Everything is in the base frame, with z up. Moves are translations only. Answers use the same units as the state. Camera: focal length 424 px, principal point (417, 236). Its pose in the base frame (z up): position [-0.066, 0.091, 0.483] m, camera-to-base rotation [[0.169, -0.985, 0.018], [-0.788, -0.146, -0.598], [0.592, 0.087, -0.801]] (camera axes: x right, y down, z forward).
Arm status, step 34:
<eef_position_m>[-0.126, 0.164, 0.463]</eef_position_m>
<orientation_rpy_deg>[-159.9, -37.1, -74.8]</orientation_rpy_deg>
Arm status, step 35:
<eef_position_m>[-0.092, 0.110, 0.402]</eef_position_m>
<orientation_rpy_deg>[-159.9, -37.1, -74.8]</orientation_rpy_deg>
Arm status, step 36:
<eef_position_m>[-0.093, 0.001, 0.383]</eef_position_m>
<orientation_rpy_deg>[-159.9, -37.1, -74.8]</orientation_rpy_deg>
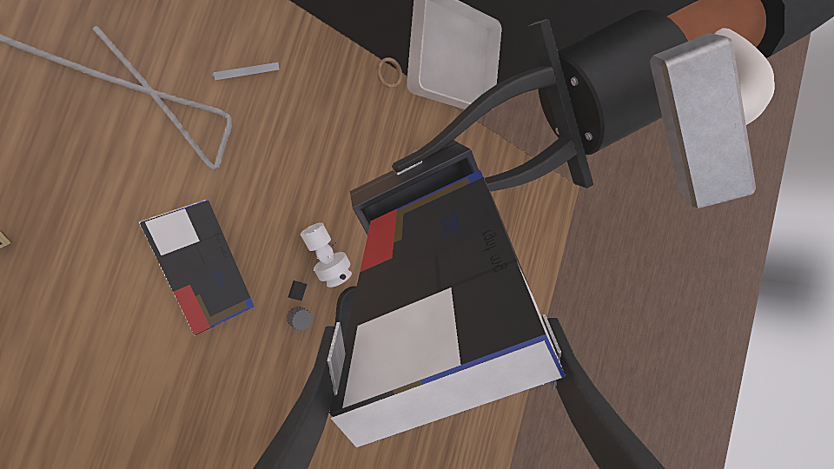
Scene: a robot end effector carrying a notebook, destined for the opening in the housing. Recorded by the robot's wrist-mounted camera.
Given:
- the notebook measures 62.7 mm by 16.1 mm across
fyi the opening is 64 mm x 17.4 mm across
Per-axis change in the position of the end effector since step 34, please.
[0.033, -0.163, -0.080]
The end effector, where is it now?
[-0.093, 0.001, 0.383]
